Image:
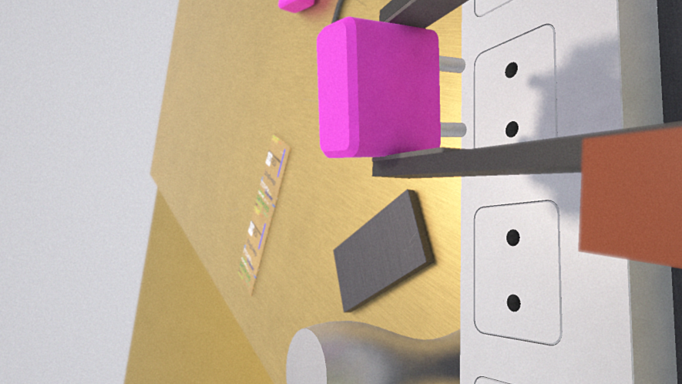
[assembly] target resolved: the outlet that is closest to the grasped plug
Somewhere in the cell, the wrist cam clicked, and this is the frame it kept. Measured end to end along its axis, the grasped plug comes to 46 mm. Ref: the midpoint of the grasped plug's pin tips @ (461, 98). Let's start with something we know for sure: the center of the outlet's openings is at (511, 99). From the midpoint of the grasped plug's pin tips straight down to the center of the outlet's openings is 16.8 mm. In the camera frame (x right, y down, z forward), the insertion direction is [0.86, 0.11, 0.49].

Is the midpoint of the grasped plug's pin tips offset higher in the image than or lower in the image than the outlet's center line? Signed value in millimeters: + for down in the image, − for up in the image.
3.5

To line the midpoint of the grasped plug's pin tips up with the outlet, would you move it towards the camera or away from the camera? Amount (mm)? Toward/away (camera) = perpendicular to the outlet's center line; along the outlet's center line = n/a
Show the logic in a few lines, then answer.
Tip at (461, 98), outlet at (511, 99)
Gap along the axis ≈ 16.8 mm
Pushed straight in, it lands at (501, 108)
Its miss has a component of 7.0 px away from the camera
Scale that way ≈ 2.38 px/mm
Offset = 7.0 / 2.38 = 2.9 mm
=> Towards, 2.9 mm

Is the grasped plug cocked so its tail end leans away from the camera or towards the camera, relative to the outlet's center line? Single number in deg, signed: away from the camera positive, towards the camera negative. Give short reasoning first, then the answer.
If it were straight, the grasped plug would be seen about 49° from end-on
It's seen about 43° from end-on
Its tail end leans 49 - 43 = 6° towards the camera, so its tip points away from the camera
=> -6

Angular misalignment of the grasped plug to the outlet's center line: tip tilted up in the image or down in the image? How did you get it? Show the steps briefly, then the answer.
Tip at (461, 98)
30 mm back along its center line: (383, 93)
If it were straight, that would be at (379, 76)
The difference has a component of 15.0 px down in the image
At about 3.81 px/mm, that's 15.0 / 3.81 = 3.9 mm
Its tail end leans asin(3.9 / 30) = 7° that way, so its tip points up in the image
=> Up

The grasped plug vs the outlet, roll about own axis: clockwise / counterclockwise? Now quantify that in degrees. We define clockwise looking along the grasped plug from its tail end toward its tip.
Clockwise, 7°

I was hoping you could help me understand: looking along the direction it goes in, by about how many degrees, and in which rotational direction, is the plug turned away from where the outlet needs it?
7° clockwise

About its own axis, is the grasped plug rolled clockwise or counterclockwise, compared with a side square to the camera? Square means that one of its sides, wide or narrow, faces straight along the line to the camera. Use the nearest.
Counterclockwise

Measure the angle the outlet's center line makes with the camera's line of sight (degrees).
44°

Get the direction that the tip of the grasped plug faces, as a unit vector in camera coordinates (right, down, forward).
[0.84, -0.05, 0.55]

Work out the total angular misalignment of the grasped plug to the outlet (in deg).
10°
